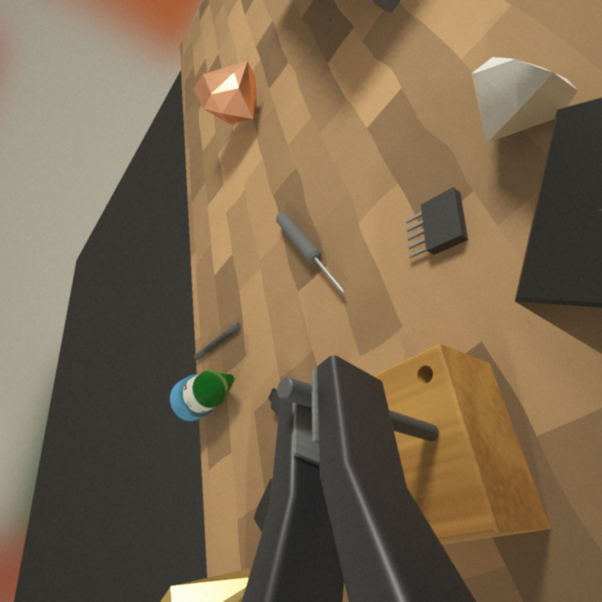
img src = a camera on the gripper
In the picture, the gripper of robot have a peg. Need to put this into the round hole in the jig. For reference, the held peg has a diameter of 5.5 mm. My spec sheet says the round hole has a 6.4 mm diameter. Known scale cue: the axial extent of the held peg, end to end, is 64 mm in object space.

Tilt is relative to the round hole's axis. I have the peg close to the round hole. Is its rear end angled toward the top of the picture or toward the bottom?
Top

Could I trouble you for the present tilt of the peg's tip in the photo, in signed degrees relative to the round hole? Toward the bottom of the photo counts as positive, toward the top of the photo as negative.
+4°

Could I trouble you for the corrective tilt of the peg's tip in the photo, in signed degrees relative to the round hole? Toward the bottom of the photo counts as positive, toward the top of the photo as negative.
-4°

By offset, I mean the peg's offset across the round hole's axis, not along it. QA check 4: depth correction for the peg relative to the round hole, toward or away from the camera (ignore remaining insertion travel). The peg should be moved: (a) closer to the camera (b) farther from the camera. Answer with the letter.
b

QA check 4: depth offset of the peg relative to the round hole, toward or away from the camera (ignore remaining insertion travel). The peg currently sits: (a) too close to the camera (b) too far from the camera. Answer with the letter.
a

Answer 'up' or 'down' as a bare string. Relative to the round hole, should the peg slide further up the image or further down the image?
up

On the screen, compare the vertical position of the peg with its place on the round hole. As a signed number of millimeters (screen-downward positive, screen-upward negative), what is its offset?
+18.3 mm
